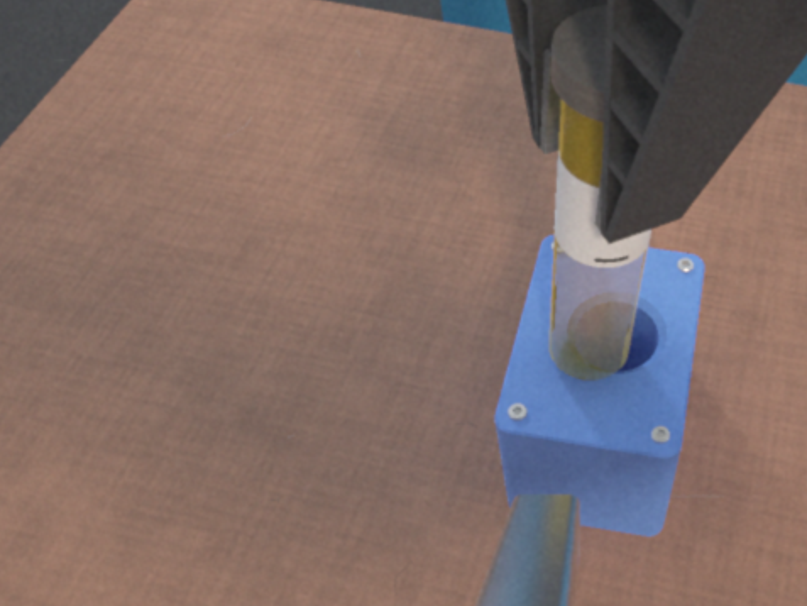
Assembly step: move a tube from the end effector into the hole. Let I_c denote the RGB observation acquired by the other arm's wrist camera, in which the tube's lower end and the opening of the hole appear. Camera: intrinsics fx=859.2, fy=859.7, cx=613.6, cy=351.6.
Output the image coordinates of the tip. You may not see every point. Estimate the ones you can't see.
[588, 348]

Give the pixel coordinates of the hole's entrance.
[617, 331]

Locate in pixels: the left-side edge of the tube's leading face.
[552, 345]

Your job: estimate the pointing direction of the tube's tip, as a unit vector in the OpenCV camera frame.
[-0.09, 0.56, 0.82]

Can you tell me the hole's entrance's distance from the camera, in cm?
22.7 cm

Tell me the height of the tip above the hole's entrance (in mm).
1.6 mm

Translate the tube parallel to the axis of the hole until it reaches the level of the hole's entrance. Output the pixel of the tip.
[588, 352]

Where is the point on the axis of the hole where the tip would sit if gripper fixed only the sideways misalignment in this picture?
[617, 328]

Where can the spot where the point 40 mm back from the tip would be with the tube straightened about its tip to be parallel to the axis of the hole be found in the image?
[590, 248]

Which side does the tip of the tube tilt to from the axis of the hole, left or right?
Left

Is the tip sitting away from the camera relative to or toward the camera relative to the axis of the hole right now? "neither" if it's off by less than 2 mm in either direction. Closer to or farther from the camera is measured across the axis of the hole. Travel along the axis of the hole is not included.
Toward

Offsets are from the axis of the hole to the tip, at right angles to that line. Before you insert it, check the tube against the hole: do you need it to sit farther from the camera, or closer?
Farther
